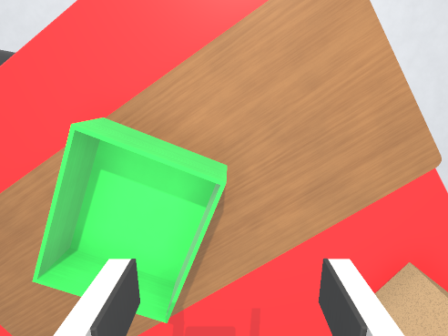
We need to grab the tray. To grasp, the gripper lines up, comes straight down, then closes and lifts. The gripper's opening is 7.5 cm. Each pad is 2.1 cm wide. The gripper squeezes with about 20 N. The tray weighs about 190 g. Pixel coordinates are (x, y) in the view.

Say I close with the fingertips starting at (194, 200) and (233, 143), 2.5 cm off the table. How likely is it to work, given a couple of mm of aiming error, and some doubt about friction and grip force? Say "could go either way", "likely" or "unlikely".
likely
